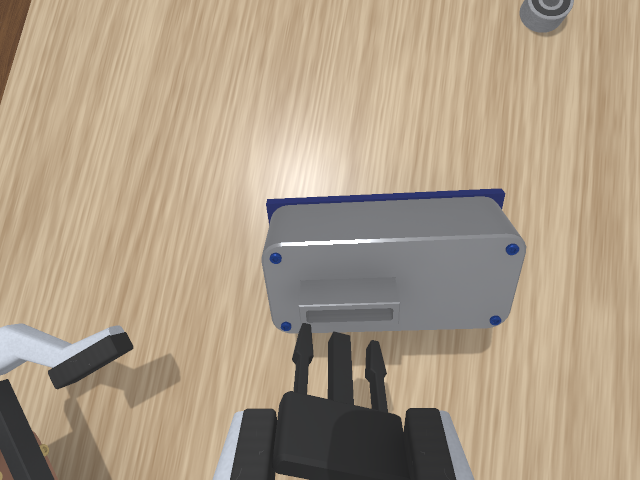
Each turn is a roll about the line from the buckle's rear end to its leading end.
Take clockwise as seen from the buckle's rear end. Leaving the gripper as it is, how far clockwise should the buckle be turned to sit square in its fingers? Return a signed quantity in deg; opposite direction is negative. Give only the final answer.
-20
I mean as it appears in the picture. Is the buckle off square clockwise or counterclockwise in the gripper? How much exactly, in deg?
clockwise, 20°
